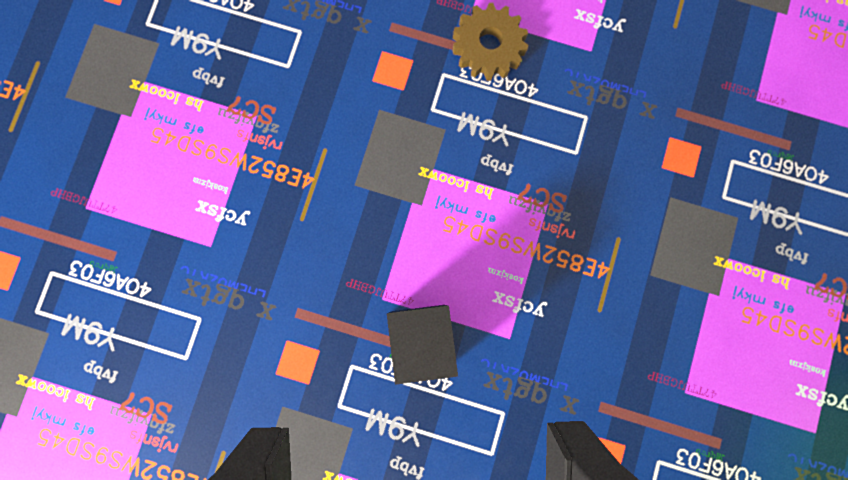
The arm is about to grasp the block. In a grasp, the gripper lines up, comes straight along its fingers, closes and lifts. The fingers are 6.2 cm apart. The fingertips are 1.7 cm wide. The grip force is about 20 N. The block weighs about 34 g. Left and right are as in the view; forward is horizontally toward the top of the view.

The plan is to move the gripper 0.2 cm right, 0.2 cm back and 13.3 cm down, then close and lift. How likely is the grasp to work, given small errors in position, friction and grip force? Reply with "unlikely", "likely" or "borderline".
borderline
